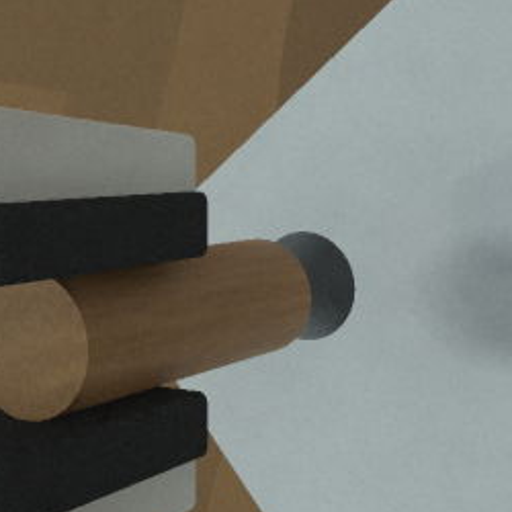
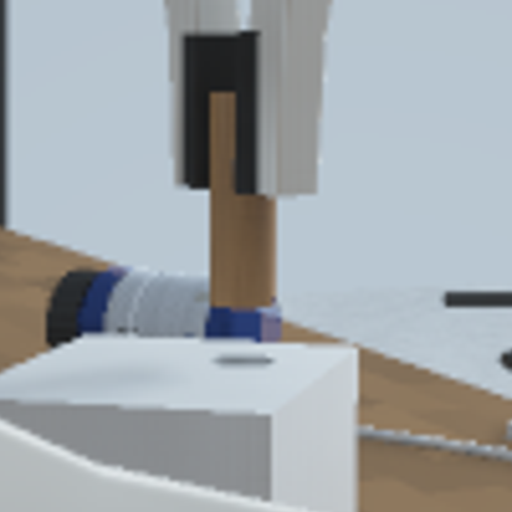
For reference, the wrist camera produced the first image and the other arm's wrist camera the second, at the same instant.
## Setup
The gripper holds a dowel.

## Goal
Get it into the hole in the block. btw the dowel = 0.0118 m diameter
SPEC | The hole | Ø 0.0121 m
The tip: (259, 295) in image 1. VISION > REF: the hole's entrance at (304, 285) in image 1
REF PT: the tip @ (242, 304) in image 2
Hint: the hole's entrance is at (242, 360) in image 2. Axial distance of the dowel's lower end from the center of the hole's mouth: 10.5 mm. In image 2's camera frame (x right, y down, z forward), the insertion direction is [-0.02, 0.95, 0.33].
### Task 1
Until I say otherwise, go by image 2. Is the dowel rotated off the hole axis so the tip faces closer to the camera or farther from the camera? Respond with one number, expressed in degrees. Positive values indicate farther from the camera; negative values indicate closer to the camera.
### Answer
0
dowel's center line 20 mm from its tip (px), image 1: (155, 317)
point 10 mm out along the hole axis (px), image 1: (262, 295)
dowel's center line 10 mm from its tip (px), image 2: (242, 249)
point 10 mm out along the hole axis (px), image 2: (242, 306)
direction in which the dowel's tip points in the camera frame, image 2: [-0.02, 0.94, 0.33]
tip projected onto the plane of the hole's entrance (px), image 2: (242, 360)
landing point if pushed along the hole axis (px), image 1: (304, 285)
